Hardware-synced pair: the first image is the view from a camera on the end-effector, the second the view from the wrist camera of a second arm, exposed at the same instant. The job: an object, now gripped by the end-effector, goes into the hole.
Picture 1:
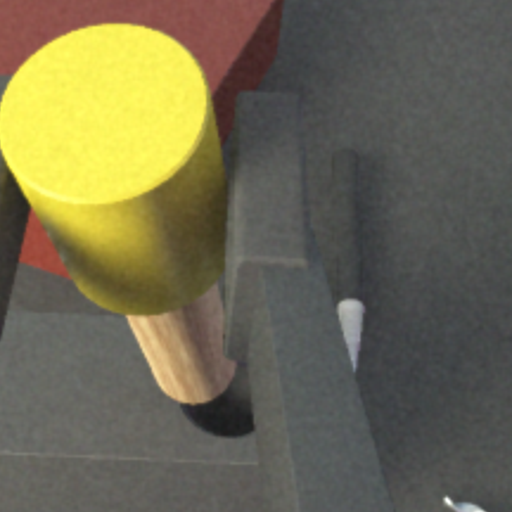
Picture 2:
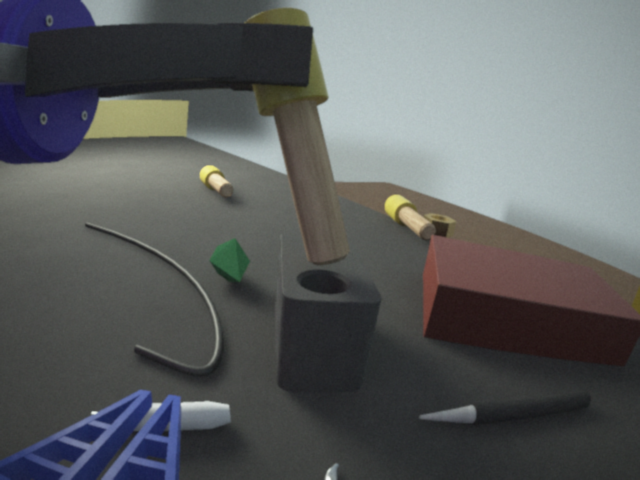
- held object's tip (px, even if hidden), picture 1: (195, 366)
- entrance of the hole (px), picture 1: (228, 394)
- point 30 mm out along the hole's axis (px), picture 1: (240, 301)
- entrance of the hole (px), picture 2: (324, 281)
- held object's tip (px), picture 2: (329, 259)
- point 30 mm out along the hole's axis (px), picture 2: (333, 205)
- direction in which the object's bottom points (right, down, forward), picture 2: [0.22, 0.96, 0.19]
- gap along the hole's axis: 6.0 mm
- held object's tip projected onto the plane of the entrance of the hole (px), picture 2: (328, 273)
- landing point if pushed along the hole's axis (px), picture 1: (194, 383)
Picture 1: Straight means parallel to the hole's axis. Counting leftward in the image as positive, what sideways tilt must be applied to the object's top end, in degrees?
-8°
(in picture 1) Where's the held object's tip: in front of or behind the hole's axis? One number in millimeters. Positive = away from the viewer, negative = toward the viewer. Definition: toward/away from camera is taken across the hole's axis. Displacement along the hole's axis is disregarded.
+1.8
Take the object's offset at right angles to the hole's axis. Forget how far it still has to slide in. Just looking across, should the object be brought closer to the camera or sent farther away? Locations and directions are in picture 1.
closer
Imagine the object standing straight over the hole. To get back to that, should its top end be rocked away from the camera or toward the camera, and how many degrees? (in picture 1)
Away from the camera, 19 degrees.
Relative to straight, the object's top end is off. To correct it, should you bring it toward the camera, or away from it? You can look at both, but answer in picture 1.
away
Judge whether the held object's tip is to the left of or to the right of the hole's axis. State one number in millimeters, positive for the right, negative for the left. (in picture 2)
+1.1
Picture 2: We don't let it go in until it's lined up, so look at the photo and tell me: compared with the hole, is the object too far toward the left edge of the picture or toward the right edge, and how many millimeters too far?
Toward the right edge, 1.1 mm
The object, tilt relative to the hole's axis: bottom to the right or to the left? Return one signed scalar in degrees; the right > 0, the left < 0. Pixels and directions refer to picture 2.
+20
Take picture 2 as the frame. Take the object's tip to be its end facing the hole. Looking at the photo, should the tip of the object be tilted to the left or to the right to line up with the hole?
To the left.
